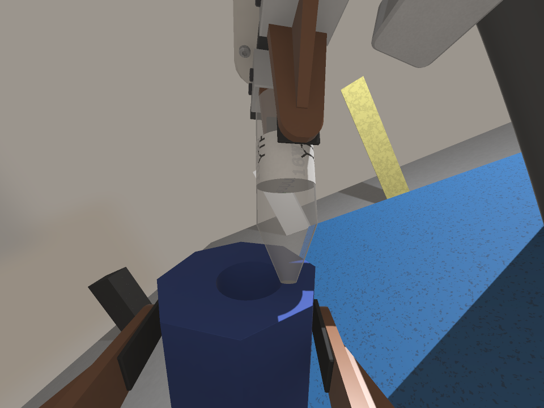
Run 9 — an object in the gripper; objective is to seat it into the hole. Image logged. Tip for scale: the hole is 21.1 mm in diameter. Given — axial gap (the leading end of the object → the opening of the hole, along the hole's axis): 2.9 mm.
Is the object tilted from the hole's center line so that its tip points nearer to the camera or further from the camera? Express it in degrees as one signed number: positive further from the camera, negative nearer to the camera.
-22
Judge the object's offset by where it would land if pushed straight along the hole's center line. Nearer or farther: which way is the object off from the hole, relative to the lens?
Nearer
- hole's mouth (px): (250, 277)
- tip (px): (288, 282)
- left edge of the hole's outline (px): (216, 278)
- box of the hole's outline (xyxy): [215, 261, 283, 300]
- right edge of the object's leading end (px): (296, 281)
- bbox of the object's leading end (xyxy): [280, 280, 296, 283]
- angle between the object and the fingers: 0°
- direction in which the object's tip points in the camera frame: [0.02, 0.98, -0.17]
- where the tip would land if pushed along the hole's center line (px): (288, 291)
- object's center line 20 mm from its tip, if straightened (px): (289, 213)
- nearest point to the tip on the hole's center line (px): (250, 269)
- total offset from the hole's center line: 13.3 mm
